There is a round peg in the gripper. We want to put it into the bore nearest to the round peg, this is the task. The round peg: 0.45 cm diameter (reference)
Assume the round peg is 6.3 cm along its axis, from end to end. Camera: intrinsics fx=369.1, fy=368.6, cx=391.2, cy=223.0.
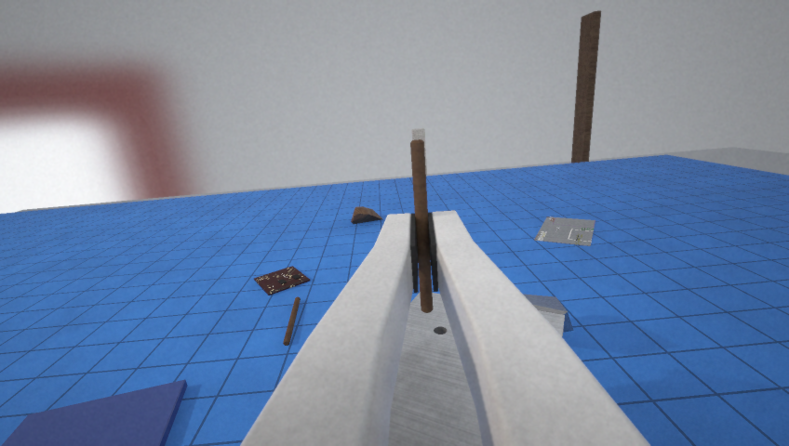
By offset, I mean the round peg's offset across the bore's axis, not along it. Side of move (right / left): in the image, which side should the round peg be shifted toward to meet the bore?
Right
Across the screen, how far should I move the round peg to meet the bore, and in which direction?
4.6 mm to the right
